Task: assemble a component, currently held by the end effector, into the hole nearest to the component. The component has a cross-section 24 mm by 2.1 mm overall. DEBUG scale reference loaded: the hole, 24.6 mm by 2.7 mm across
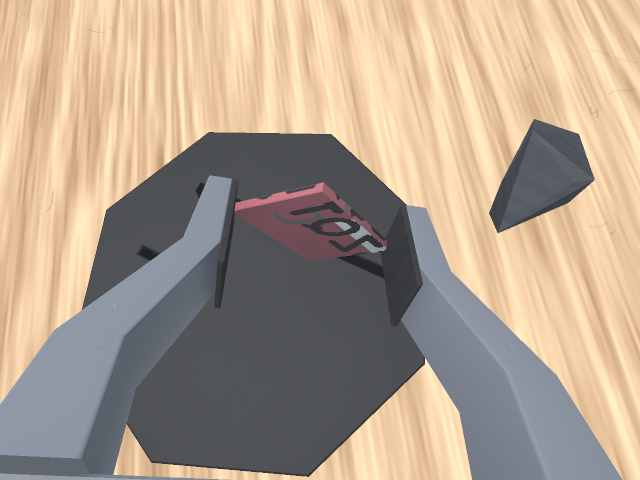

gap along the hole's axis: 7.3 mm
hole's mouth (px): (349, 257)
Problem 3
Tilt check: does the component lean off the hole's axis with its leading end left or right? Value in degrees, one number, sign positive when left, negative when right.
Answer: -27.5
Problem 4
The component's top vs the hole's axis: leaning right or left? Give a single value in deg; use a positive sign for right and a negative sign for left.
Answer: -27.5
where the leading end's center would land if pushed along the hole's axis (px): (348, 260)
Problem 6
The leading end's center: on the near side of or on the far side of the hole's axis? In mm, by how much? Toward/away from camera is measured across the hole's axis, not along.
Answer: near side, 0.9 mm
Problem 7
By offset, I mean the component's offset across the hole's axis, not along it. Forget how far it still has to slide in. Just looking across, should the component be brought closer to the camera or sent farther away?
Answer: farther away
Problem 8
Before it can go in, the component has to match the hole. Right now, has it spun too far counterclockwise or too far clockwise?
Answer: counterclockwise
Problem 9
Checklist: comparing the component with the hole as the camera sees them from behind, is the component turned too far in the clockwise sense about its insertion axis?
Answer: No
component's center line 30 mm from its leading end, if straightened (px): (345, 207)
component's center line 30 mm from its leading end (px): (279, 201)
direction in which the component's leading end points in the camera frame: [0.53, 0.39, 0.75]
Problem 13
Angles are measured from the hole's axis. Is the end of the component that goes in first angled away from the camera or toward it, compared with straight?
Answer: toward
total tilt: 28.6°
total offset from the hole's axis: 1.0 mm
